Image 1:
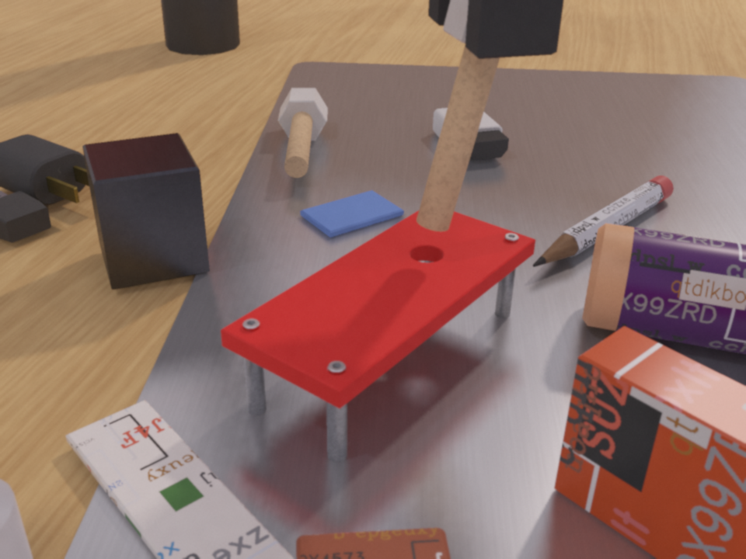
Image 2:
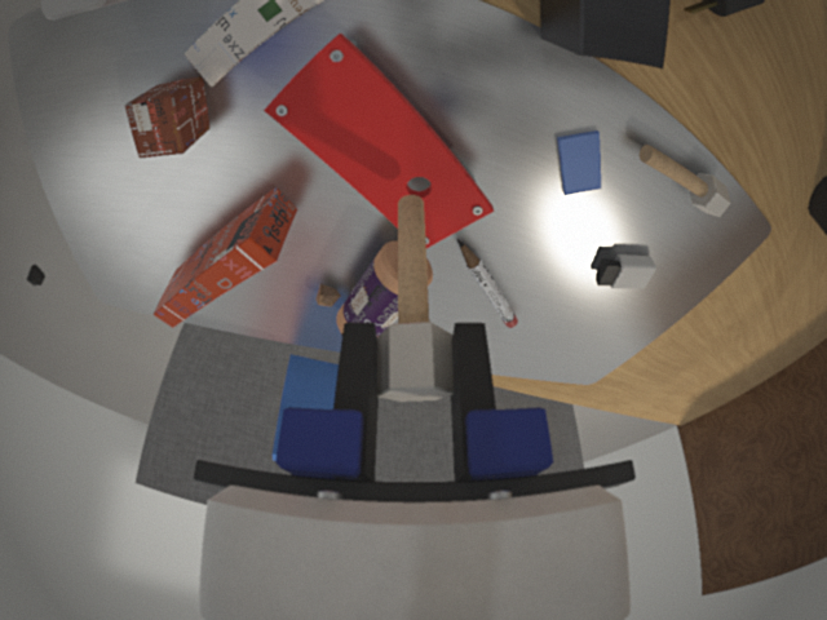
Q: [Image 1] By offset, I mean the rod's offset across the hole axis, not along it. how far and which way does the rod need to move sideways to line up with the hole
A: 1.2 mm left
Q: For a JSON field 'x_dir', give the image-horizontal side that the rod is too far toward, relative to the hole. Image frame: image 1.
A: right
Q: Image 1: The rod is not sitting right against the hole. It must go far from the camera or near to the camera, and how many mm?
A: Far from the camera, by 3.0 mm.
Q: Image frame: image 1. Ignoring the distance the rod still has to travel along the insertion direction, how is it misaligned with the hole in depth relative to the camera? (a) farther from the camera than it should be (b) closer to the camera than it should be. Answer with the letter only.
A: b
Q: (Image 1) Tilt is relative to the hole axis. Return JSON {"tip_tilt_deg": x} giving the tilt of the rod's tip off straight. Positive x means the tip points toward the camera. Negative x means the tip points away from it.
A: {"tip_tilt_deg": 5}
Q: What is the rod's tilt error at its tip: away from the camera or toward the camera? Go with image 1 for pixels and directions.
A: The tip is off by 5° toward the camera.
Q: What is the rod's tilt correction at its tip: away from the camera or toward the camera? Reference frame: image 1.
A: The tip needs 5° away from the camera.
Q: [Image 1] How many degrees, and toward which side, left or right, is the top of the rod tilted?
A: 12 degrees, right
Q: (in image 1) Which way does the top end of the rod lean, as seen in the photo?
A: Right
